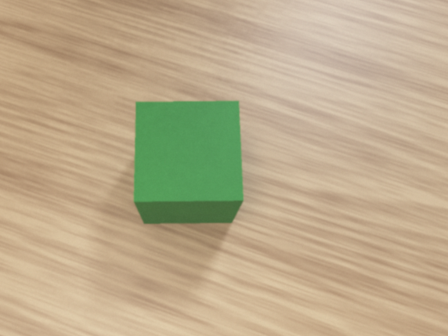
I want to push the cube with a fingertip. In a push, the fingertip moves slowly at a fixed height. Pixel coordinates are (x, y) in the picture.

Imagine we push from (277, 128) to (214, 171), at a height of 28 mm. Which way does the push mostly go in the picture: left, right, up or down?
left

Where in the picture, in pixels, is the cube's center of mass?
(187, 167)

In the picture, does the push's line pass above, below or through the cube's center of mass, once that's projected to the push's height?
Below it

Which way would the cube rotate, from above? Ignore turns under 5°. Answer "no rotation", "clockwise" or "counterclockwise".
clockwise
